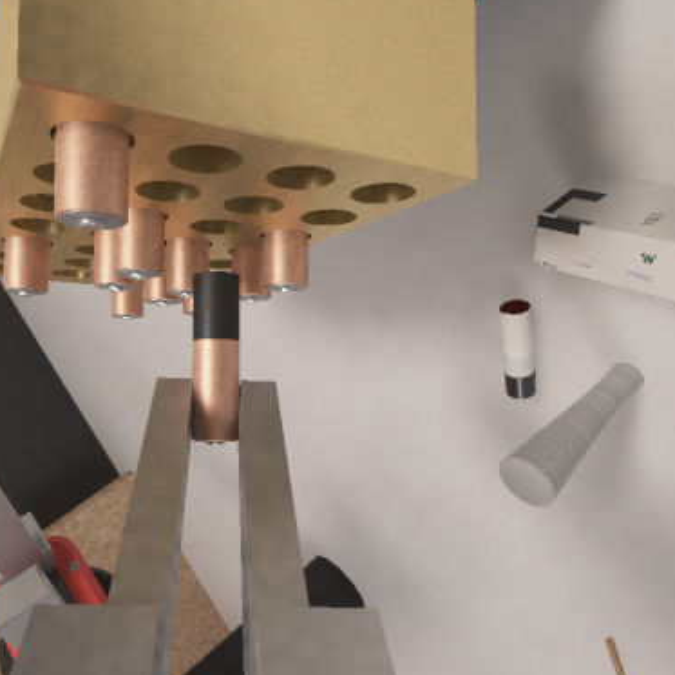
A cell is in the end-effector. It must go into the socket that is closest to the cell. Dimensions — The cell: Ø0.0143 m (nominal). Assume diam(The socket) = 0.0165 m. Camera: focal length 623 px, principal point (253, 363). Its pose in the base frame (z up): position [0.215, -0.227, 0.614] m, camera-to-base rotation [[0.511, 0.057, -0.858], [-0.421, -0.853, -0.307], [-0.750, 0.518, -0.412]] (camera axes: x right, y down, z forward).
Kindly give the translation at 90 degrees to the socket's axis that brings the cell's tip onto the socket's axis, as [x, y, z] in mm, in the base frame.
[0.2, 0.1, 0.1]
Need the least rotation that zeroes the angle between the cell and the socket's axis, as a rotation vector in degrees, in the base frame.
[0, 0, 0]
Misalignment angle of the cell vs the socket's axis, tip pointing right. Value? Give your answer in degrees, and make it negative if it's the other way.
0
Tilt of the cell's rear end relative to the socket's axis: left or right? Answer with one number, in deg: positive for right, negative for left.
0
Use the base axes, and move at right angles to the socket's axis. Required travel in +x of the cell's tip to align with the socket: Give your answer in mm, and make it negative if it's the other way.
0
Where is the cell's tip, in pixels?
(216, 275)
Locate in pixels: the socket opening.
(217, 227)
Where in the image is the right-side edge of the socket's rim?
(244, 227)
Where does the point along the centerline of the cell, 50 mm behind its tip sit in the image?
(215, 440)
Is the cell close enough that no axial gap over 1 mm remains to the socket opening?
no
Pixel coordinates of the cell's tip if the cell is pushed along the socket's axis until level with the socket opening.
(217, 227)
